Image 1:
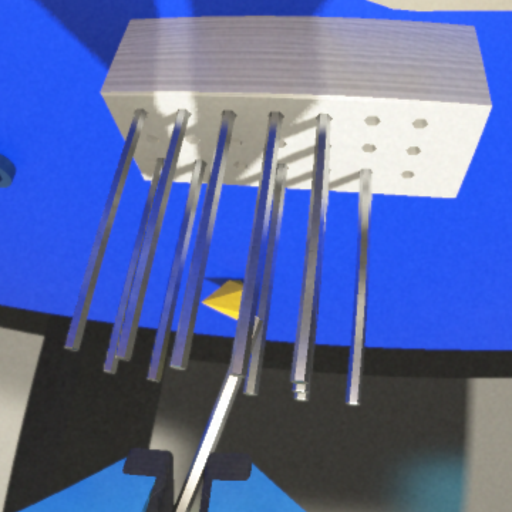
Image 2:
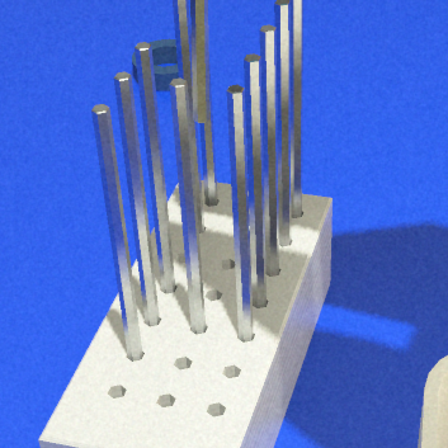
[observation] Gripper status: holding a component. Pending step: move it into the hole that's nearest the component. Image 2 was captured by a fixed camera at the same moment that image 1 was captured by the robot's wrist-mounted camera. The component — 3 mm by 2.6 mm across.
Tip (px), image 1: (256, 318)
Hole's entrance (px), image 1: (279, 143)
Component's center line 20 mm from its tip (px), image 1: (219, 414)
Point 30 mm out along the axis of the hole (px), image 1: (262, 262)
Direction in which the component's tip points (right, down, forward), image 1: [0.35, -0.83, 0.43]
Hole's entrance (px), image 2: (213, 295)
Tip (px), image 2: (201, 120)
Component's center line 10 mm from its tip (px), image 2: (200, 66)
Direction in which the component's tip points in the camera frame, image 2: [0.00, 0.83, 0.55]
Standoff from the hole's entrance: 41.9 mm
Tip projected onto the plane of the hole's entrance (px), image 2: (213, 296)
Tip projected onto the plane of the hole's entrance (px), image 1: (280, 143)
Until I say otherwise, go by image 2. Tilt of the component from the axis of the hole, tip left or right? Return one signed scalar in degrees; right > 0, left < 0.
-3
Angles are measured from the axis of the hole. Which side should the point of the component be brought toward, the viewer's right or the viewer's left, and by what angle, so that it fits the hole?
The viewer's right, 3°
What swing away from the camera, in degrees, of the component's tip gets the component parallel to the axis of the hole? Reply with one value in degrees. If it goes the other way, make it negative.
11
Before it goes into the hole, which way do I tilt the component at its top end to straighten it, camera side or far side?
Camera side
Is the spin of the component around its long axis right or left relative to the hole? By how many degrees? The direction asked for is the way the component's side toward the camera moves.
Can't tell exactly from this view: probably between 21° left and 7° right. A closer look or another angle would help.
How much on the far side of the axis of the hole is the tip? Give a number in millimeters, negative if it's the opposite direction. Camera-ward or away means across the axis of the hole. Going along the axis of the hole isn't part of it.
-0.2
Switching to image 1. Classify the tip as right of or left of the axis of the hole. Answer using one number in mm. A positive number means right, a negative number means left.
0.2
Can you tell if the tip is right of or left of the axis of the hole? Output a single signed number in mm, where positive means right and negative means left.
0.2
